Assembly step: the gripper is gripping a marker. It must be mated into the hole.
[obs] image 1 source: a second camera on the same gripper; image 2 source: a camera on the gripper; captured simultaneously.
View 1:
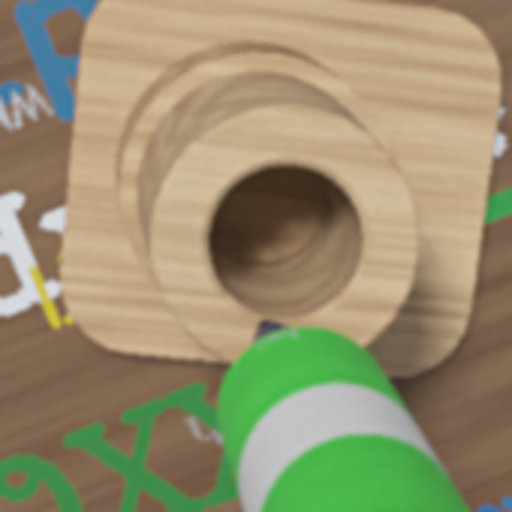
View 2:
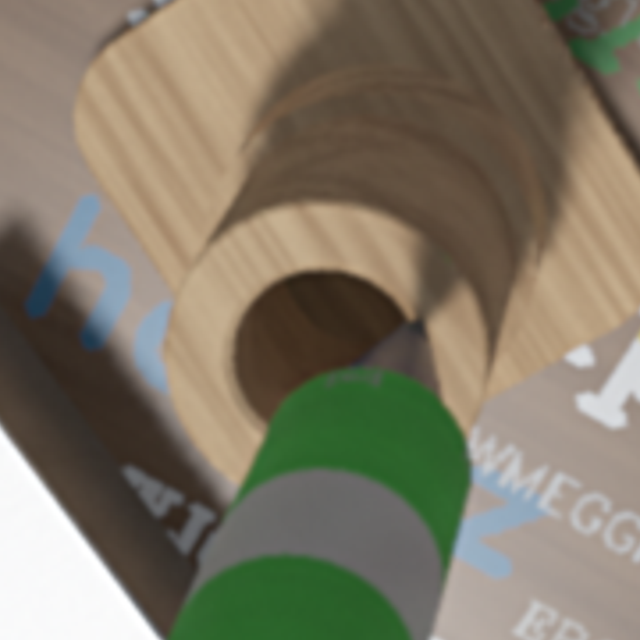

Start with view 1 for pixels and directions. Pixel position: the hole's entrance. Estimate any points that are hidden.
(286, 243)

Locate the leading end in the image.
(265, 326)

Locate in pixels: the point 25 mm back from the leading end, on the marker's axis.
(291, 383)

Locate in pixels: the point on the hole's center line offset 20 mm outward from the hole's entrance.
(308, 282)

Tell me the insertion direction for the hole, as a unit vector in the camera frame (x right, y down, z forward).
[-0.16, -0.26, 0.95]

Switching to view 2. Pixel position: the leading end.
(417, 326)

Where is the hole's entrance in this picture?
(323, 361)

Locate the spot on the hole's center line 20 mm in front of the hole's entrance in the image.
(290, 438)

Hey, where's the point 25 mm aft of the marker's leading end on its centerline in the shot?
(382, 423)

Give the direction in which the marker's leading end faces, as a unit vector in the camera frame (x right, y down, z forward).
[0.24, -0.41, 0.88]

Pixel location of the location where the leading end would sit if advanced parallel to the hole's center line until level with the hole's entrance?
(418, 323)

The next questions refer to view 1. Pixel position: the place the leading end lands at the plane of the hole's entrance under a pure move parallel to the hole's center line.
(264, 323)

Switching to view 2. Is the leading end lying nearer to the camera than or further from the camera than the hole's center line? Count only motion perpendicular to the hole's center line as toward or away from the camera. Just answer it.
nearer

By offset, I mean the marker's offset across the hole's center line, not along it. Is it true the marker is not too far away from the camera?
Yes

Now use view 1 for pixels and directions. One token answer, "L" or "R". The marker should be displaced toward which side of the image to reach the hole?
R

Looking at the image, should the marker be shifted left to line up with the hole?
No
